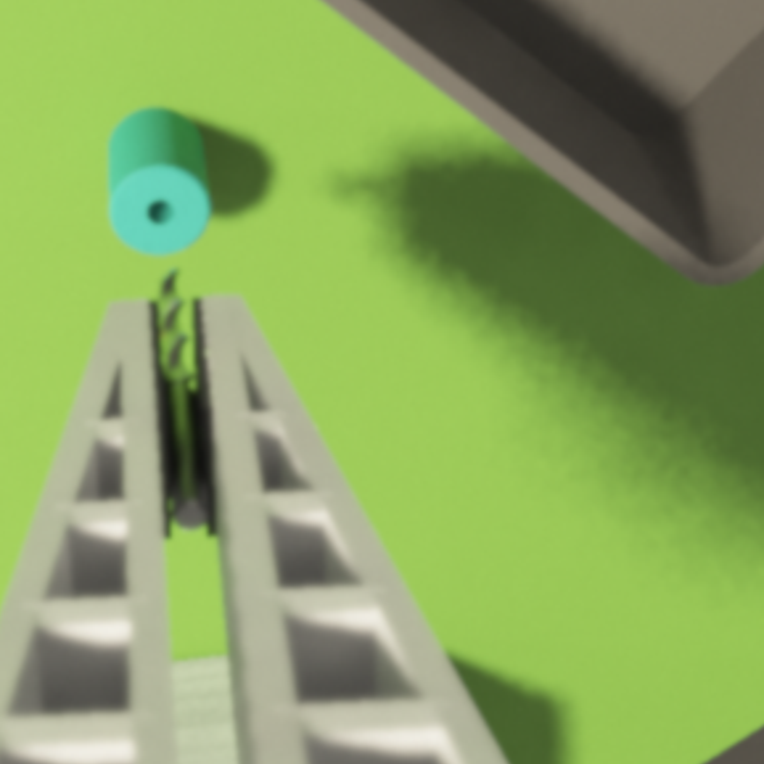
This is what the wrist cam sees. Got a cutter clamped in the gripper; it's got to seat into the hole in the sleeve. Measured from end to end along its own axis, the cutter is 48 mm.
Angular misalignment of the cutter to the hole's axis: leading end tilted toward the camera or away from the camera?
Away
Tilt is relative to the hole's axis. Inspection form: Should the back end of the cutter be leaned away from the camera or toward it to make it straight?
The back end should be leaned 4° away from the camera.
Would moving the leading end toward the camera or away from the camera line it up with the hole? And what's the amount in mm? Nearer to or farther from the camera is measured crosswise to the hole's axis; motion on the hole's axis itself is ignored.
Away, 4.9 mm
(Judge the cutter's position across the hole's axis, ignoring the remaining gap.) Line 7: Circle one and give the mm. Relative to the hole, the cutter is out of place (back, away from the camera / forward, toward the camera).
Forward, toward the camera, 4.9 mm
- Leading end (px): (169, 277)
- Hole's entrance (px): (160, 212)
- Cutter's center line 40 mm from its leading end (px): (186, 468)
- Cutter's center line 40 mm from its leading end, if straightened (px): (186, 490)
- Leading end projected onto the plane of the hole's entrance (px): (160, 176)
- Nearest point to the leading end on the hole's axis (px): (168, 315)
